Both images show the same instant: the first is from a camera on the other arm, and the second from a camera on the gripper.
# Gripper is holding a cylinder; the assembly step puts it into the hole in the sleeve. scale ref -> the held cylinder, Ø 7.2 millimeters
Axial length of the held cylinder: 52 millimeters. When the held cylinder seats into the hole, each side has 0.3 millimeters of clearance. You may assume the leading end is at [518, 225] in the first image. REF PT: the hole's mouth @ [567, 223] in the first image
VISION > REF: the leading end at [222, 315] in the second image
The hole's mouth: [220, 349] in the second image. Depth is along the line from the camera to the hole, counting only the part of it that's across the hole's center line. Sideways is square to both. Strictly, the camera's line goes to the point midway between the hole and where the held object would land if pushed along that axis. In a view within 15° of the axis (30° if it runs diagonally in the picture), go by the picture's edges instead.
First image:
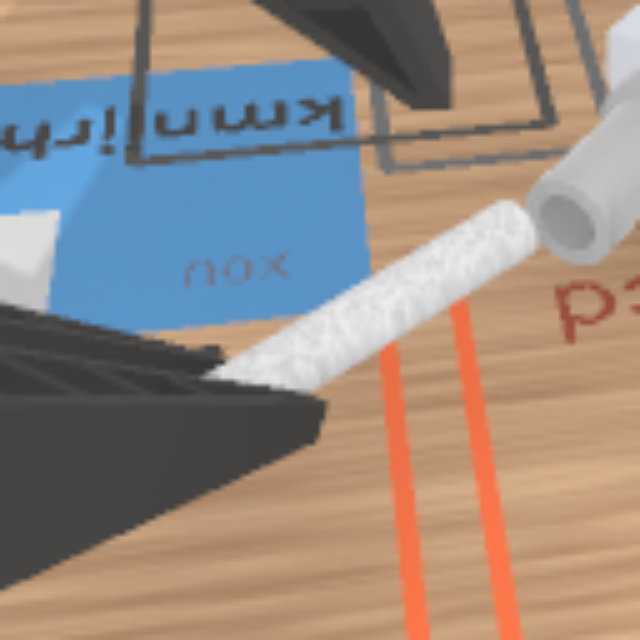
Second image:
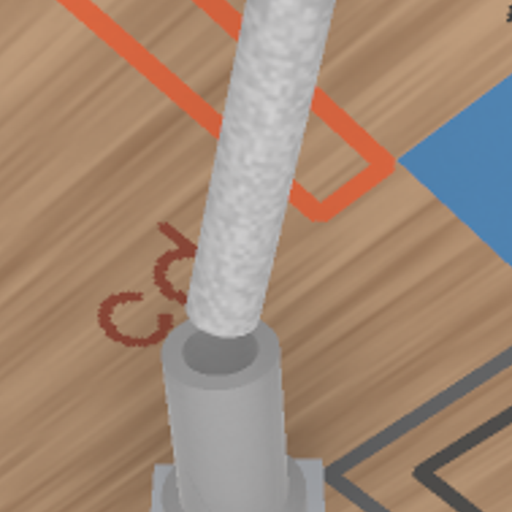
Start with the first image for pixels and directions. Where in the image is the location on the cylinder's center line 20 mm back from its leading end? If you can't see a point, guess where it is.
[384, 307]
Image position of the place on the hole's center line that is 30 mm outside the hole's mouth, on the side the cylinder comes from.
[421, 367]
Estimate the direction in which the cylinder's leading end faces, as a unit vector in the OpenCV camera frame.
[0.67, -0.52, 0.53]
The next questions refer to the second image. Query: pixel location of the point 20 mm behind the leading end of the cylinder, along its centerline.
[259, 142]
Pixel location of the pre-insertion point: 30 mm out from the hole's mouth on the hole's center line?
[196, 98]
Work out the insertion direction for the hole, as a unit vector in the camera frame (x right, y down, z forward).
[0.03, 0.76, 0.65]
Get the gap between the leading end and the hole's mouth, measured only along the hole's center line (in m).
0.009
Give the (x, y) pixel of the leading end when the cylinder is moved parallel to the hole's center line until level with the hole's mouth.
[228, 383]
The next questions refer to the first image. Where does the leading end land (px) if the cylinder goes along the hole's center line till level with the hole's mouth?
[559, 186]
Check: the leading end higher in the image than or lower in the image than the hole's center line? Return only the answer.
Higher
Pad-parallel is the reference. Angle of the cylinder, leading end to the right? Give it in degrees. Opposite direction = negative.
14
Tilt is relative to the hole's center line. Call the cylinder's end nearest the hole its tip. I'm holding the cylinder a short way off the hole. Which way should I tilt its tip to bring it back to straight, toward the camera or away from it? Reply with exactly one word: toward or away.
away
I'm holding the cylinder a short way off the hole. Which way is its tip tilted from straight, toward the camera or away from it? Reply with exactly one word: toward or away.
toward
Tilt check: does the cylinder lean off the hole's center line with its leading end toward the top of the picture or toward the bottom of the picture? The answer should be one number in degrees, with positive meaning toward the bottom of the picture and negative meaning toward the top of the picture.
10
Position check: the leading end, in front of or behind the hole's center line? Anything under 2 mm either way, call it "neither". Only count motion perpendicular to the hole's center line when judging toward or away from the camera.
In front
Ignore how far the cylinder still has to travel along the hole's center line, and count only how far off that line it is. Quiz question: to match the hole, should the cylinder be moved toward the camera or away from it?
Away from it
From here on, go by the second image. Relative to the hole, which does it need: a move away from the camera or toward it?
away
